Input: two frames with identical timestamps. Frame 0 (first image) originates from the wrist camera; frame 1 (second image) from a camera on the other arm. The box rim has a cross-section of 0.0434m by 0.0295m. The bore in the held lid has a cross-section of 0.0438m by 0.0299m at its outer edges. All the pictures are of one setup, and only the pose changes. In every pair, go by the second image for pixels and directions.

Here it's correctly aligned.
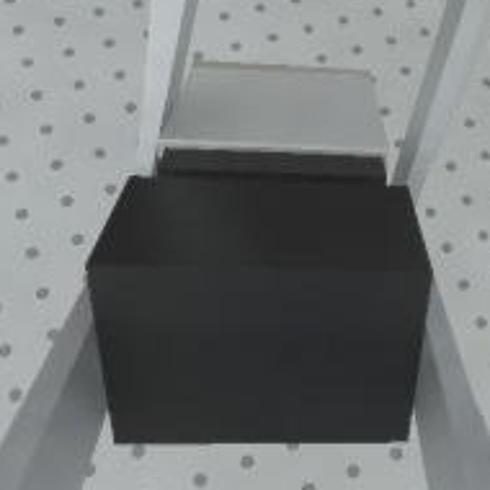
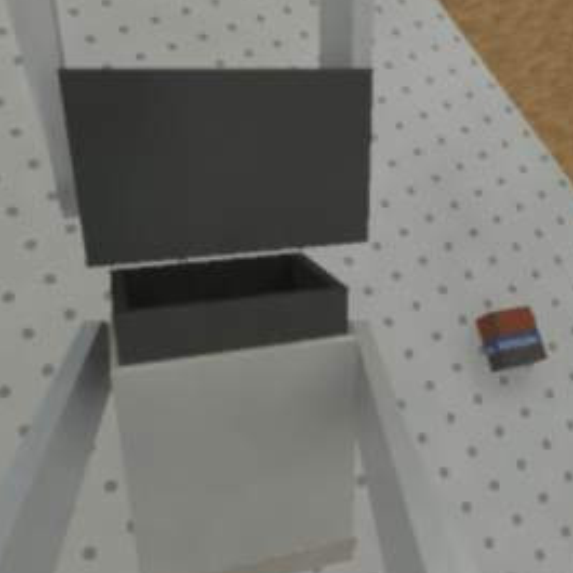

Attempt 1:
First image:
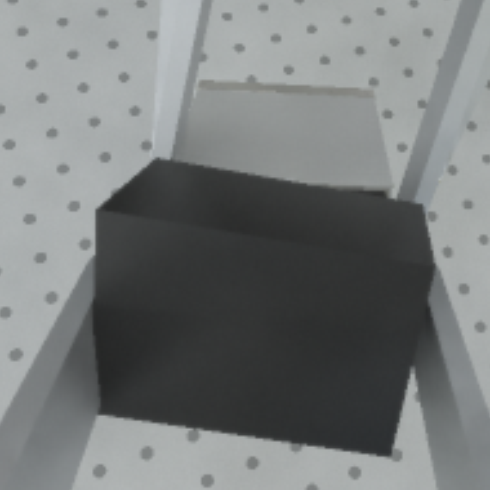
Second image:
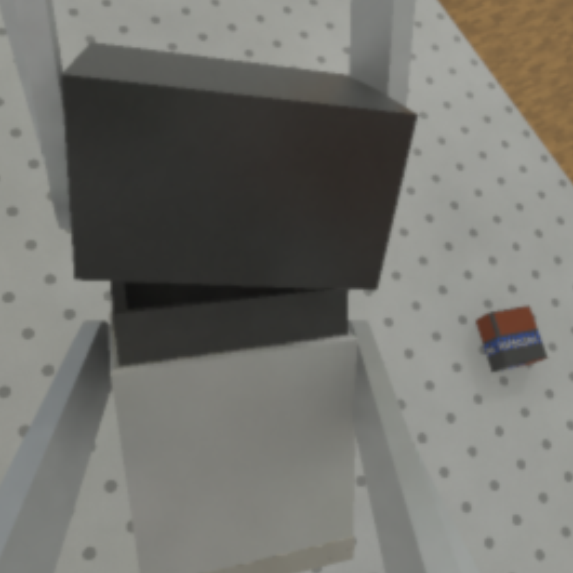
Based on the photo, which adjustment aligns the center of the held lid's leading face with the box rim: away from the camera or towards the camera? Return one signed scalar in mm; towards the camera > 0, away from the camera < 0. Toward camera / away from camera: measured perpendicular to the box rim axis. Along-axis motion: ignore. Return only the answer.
-7
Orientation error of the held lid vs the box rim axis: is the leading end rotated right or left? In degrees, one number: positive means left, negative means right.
+7
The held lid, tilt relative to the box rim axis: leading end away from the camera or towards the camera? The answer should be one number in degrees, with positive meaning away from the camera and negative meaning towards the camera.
+10
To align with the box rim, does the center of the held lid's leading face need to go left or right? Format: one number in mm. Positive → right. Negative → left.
-1
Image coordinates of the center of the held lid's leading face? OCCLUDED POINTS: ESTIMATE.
[225, 242]
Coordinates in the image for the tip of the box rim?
[222, 277]

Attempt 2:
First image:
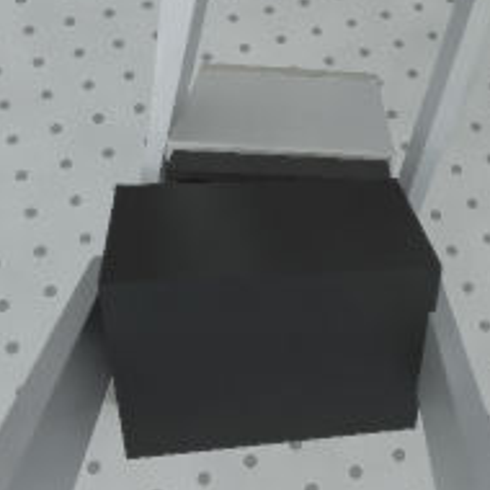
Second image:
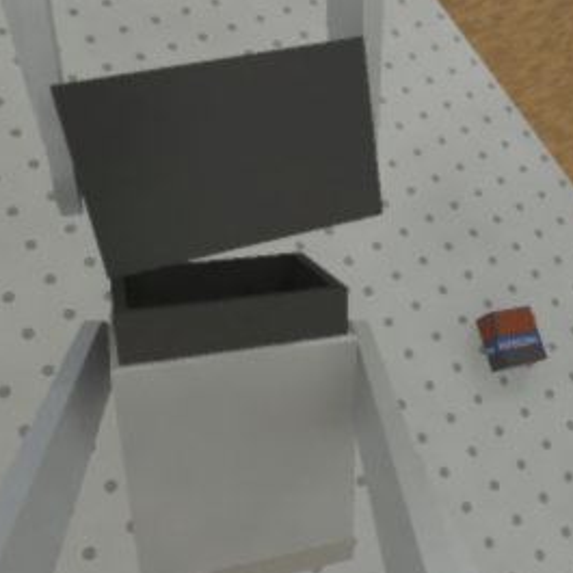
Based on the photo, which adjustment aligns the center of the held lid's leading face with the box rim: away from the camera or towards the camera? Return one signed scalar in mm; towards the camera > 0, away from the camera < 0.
-1
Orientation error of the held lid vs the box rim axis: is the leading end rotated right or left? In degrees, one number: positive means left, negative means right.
-9
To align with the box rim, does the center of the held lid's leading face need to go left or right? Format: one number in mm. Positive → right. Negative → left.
-3
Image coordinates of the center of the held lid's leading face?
[233, 228]
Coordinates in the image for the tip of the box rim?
[222, 277]

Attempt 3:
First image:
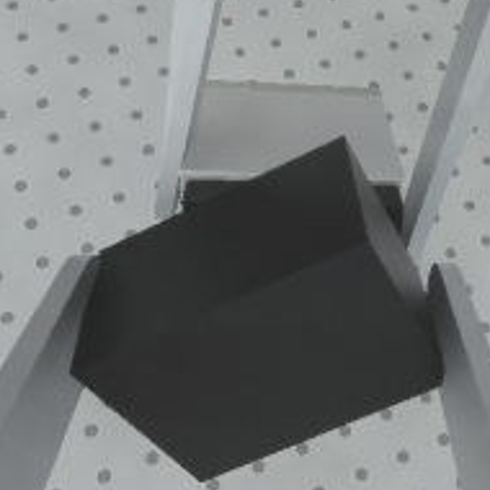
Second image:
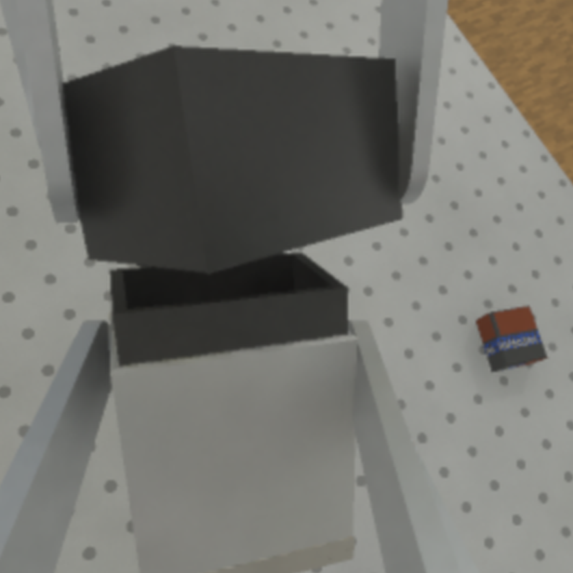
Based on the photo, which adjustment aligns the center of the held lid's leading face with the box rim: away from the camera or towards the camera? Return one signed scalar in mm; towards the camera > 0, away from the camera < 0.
-7
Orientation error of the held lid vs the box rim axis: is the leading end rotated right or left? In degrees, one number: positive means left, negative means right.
-4
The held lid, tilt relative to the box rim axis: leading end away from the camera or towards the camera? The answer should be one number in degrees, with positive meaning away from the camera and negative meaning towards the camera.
-5
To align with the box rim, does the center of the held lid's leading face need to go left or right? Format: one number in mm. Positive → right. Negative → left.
-6
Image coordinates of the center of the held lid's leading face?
[252, 239]
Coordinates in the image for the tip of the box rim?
[222, 277]
